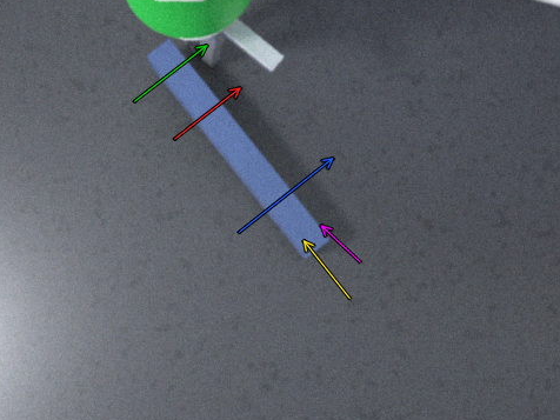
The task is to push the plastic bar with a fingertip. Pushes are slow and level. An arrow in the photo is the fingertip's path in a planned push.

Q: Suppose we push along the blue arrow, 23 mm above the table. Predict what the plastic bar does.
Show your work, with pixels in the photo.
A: The push goes from (238, 232) to (332, 158).
In the photo, it goes mostly right.
The center of mass is at (237, 150).
The push's line passes below the center of mass.
Pushing right, below the center of mass, turns it counterclockwise.
Answer: It slides, and turns counterclockwise by about 35° (seen from above).
